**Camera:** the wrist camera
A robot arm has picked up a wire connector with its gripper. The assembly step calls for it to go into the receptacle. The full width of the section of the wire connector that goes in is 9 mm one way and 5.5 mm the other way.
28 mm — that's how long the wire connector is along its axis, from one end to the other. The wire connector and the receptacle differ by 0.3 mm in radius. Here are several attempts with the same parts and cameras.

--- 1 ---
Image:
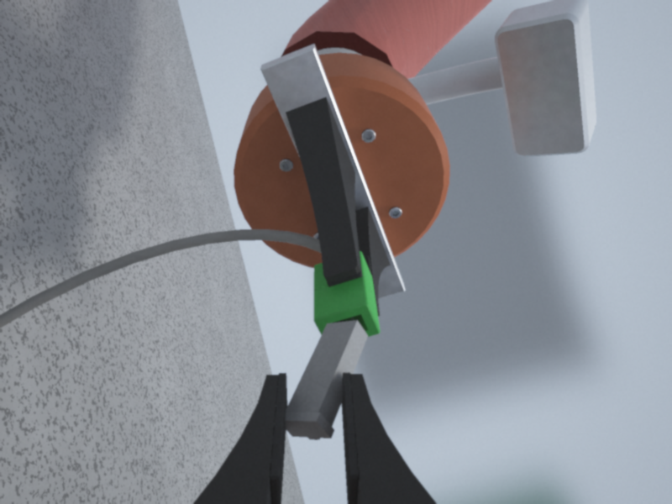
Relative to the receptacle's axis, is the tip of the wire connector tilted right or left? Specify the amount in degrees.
23° right

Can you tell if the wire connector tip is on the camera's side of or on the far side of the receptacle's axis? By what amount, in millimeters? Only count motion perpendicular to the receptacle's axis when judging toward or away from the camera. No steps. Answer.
6.2 mm to the camera's side

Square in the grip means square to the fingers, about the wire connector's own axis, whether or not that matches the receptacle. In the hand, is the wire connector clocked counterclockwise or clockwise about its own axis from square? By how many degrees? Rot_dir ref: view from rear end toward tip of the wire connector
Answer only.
33° counterclockwise

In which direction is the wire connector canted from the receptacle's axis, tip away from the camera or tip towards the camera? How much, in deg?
8° towards
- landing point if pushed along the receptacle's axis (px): (346, 309)

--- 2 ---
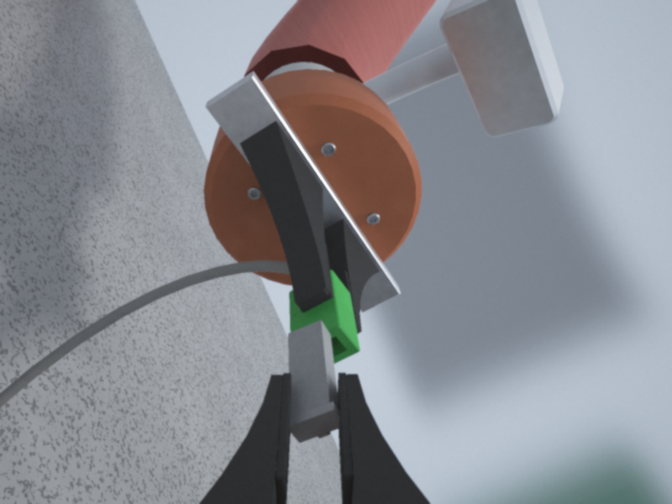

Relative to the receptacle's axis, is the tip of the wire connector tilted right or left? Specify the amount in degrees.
0°

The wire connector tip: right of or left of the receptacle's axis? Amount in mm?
3.7 mm left

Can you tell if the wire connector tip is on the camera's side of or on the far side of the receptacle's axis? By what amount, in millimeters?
7.5 mm to the camera's side

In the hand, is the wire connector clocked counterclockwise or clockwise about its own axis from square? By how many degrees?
26° counterclockwise

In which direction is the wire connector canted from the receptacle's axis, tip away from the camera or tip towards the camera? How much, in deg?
0°
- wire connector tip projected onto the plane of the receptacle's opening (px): (309, 331)

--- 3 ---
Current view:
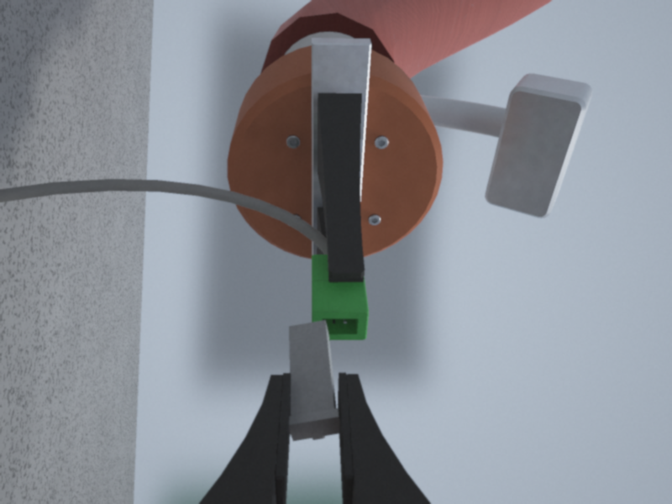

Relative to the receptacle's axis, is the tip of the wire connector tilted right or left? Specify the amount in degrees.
3° left

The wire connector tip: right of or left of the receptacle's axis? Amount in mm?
7.9 mm left

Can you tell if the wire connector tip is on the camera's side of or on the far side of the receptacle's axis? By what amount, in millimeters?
6.9 mm to the camera's side

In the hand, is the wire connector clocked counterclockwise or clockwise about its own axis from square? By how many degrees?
10° counterclockwise

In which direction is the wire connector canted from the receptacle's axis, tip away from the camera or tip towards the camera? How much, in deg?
0°
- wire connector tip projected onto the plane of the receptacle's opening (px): (309, 309)

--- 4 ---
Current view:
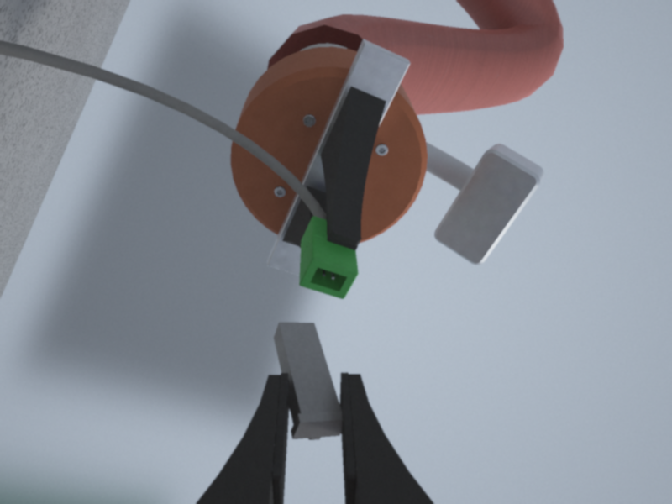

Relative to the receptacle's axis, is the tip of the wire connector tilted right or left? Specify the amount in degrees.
13° left

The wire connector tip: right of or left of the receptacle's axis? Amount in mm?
9.3 mm left

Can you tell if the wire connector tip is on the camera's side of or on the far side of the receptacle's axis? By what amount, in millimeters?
6.4 mm to the camera's side

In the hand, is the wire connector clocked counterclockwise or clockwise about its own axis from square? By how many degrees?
16° clockwise

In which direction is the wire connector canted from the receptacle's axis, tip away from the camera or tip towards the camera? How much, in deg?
6° towards
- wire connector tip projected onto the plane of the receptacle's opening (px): (297, 262)

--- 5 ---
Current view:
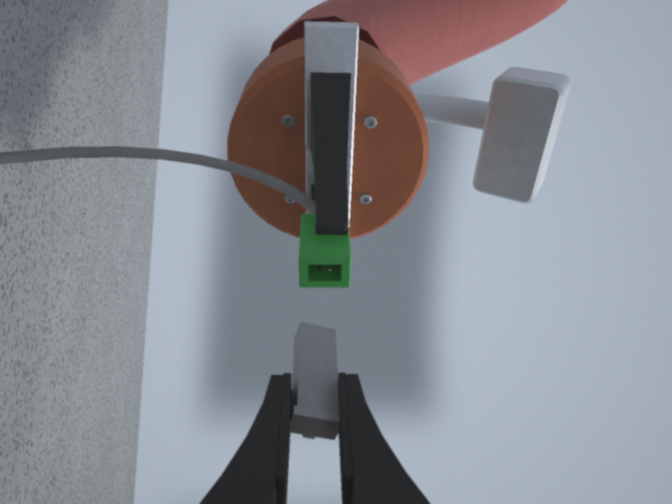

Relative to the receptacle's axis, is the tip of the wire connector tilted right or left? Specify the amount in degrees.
0°

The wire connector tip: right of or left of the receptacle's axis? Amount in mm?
2.7 mm left

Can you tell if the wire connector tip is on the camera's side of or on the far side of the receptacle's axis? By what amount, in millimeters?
0.0 mm

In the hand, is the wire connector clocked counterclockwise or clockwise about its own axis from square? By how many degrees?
17° clockwise

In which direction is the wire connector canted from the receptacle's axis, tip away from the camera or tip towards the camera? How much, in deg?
0°
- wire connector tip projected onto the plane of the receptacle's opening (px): (315, 273)

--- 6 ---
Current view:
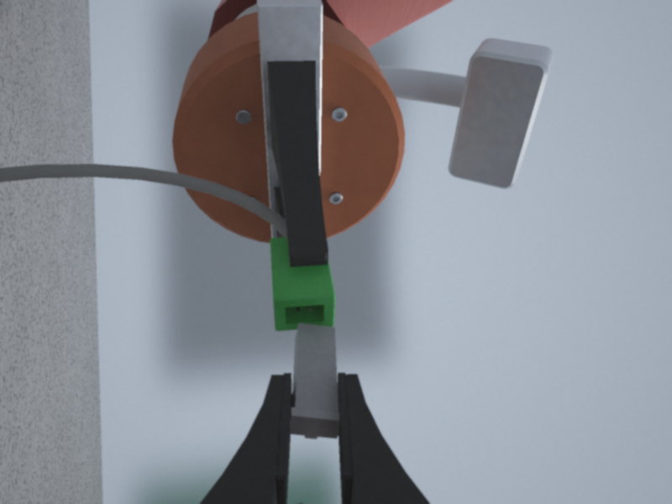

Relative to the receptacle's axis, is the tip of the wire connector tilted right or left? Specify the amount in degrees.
5° right

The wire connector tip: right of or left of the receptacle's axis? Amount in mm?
1.9 mm right

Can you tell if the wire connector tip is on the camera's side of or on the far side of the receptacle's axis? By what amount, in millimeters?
4.6 mm to the far side

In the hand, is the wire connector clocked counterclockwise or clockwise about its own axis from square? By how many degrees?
10° clockwise

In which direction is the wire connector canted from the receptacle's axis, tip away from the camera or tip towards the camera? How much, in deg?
6° away
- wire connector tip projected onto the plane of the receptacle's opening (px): (313, 325)

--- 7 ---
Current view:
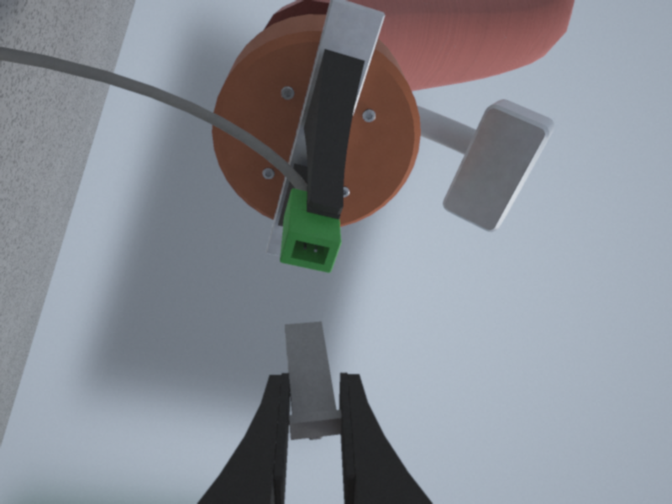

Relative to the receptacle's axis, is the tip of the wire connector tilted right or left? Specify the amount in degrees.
7° left

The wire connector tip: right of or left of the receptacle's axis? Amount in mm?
1.4 mm left

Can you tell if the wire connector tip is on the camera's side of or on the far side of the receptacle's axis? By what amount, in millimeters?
7.5 mm to the far side

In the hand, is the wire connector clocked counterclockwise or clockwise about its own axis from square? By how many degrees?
0°

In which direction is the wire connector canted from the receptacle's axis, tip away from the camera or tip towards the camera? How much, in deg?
3° towards
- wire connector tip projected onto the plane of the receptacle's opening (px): (304, 274)

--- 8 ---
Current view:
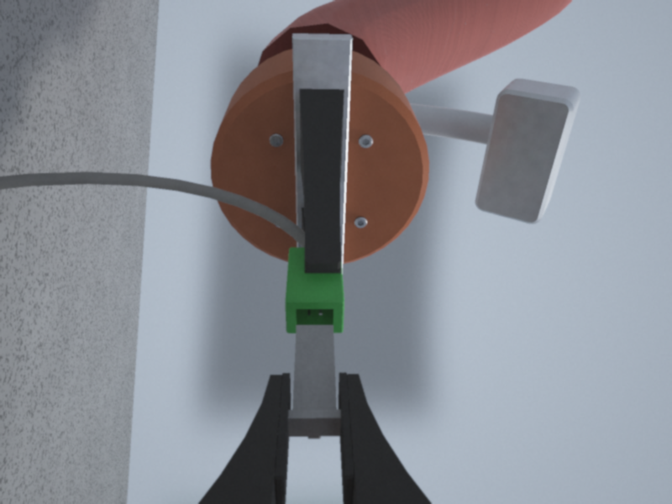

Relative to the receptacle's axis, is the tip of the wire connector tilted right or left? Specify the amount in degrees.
0°

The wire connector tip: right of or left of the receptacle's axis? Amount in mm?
0.0 mm

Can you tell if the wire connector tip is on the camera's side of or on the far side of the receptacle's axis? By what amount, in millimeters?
0.0 mm

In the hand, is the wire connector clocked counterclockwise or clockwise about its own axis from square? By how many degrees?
0°

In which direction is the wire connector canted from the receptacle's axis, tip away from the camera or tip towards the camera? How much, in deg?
0°
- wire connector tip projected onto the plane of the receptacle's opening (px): (314, 318)
